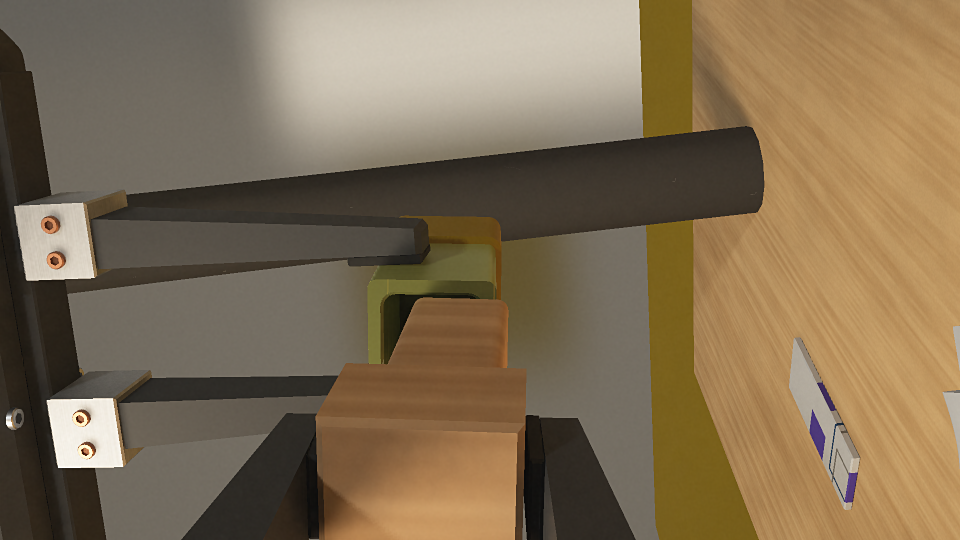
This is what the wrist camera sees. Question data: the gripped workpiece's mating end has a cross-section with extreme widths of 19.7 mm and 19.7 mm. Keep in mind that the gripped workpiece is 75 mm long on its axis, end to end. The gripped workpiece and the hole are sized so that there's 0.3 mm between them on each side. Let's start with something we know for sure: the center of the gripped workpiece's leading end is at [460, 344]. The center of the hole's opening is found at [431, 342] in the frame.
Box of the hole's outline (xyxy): [383, 294, 480, 388]
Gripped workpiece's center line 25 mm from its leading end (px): [450, 386]
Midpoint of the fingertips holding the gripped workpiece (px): [432, 450]
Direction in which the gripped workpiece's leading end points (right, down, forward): [0.06, -0.23, 0.97]
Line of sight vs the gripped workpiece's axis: 19°
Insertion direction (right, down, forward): [0.02, -0.23, 0.97]
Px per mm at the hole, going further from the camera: 4.6
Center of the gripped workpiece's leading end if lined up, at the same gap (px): [431, 343]
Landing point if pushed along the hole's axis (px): [460, 343]
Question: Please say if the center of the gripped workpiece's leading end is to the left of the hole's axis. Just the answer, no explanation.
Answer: No
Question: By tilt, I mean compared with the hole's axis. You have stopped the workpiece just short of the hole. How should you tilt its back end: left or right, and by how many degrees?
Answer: Right, 2°
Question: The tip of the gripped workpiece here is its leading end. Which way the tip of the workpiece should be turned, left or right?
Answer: It should be turned to the left.
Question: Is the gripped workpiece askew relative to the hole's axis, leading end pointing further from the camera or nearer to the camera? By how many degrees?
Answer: 1° nearer
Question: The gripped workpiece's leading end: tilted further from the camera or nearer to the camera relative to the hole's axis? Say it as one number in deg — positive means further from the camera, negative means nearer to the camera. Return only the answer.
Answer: -1
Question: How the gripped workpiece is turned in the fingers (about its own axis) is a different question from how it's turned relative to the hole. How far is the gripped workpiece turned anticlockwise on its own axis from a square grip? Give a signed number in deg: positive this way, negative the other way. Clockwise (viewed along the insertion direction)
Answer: 0
